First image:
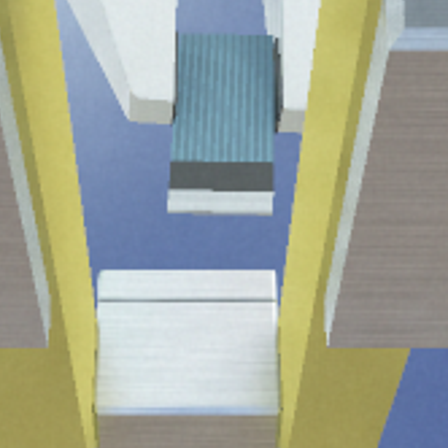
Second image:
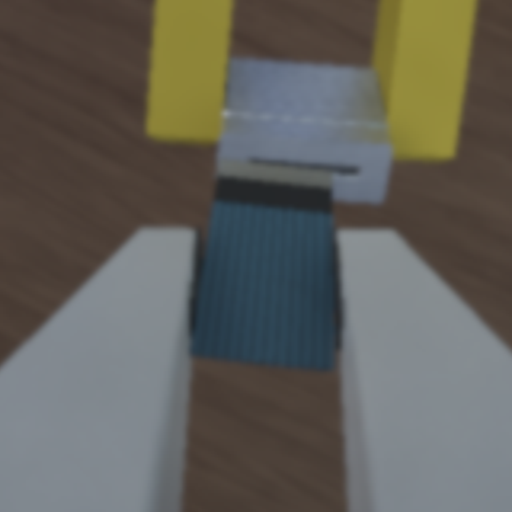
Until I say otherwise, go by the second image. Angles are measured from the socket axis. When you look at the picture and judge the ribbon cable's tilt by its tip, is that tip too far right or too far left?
The tip is too far right.

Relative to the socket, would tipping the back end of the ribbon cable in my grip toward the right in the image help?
Yes

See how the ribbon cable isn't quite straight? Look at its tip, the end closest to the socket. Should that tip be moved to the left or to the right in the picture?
Left

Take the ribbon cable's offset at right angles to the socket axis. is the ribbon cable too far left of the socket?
yes

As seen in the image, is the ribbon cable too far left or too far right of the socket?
Too far left

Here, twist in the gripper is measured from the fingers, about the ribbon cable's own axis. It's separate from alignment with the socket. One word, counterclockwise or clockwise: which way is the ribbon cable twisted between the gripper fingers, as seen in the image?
clockwise

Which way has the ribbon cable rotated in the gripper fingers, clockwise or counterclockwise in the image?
Clockwise

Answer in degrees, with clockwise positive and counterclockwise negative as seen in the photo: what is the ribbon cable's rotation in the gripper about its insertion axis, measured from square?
+6°

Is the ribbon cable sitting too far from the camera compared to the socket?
No

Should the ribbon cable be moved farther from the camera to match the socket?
Yes

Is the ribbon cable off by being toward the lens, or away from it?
Toward the lens, 6.9 mm.
